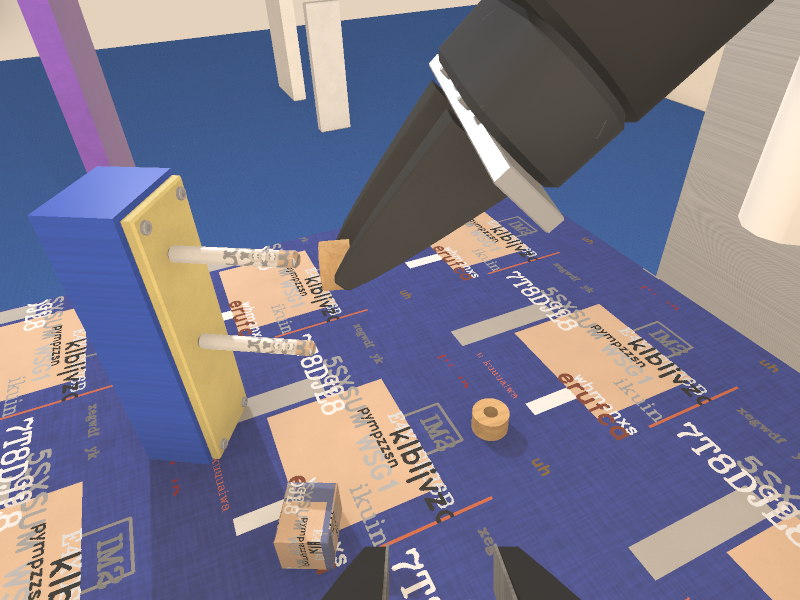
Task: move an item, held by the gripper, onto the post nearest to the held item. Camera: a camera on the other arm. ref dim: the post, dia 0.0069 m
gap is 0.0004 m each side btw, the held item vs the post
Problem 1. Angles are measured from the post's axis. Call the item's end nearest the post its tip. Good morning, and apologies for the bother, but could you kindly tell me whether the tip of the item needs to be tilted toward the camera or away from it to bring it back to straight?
Away
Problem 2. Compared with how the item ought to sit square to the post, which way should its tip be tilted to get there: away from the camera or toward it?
Away from the camera
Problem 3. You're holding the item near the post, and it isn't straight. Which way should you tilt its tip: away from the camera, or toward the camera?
away
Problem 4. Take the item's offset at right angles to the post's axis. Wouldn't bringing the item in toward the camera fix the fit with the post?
No
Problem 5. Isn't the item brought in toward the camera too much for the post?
Yes
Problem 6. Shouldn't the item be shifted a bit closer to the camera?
No
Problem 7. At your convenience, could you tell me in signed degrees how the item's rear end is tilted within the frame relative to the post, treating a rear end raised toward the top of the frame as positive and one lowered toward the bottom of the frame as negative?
+7°
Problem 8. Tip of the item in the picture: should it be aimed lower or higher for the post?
higher
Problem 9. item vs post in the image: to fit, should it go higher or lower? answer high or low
high
